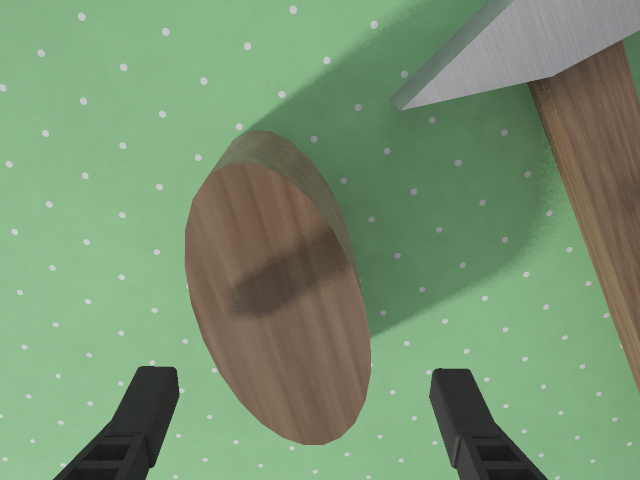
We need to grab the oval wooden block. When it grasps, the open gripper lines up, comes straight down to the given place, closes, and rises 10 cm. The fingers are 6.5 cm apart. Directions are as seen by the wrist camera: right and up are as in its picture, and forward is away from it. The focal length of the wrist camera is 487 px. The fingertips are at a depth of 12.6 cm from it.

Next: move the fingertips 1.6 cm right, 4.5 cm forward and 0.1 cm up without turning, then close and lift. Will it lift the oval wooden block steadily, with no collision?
No.
